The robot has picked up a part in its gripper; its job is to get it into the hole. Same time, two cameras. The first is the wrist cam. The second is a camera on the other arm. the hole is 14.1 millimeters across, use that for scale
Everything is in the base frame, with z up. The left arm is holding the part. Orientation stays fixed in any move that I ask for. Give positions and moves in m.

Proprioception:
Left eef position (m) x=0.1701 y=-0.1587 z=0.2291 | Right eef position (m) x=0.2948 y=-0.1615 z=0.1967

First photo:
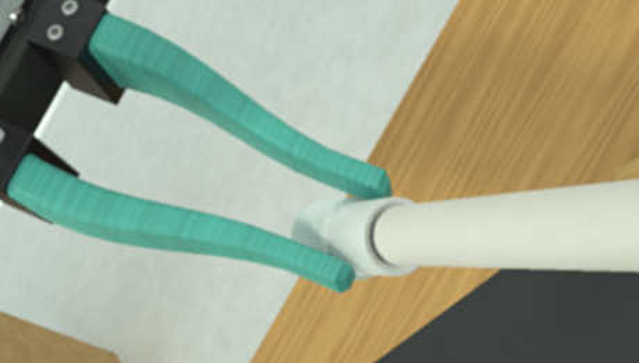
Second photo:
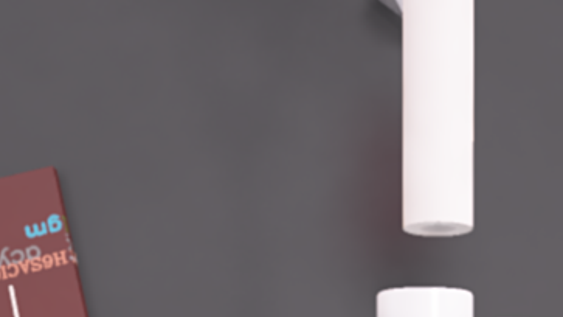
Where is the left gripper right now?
x=0.1701 y=-0.1587 z=0.2291
